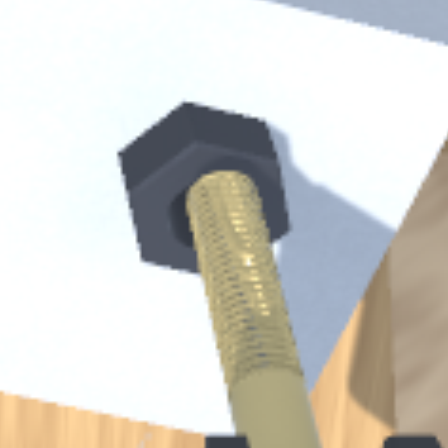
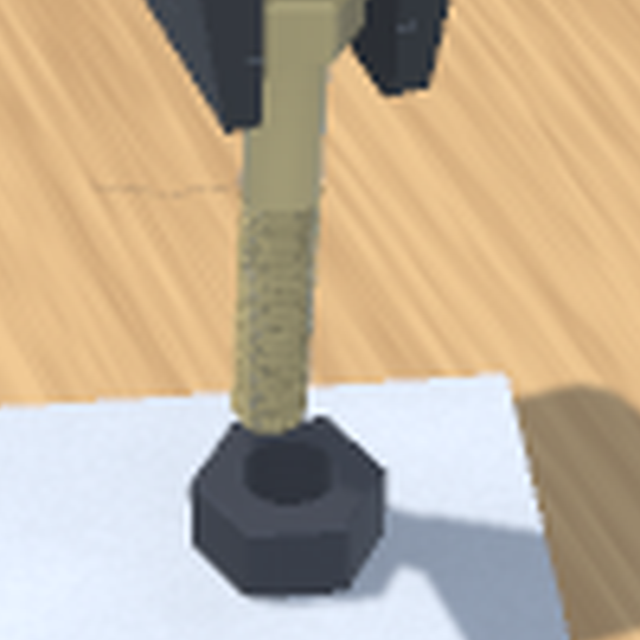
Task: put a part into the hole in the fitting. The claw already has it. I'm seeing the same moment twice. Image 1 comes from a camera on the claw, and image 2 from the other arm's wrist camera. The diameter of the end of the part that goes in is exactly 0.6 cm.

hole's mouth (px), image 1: (210, 215)
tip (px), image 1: (221, 196)
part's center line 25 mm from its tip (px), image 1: (272, 416)
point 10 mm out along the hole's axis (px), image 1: (229, 284)
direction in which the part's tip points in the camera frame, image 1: [0.00, -0.65, 0.76]
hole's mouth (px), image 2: (288, 472)
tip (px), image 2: (269, 407)
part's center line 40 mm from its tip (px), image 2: (290, 7)
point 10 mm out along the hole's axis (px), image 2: (289, 372)
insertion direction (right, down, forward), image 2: [0.01, 0.77, 0.63]
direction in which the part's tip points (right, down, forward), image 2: [-0.02, 0.71, 0.70]
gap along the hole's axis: 3.2 mm
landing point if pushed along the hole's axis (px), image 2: (269, 438)
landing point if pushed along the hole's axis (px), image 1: (215, 174)
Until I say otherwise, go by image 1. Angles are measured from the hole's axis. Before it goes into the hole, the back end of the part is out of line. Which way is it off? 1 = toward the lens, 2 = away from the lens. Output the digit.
2
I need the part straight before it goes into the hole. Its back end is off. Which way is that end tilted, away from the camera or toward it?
Away from the camera.
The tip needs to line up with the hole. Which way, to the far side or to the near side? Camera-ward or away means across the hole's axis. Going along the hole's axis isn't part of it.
far side
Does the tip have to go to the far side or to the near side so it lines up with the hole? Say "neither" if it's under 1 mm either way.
far side
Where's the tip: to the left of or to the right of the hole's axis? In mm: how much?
right, 1.4 mm
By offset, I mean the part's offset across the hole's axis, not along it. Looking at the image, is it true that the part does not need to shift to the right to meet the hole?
Yes
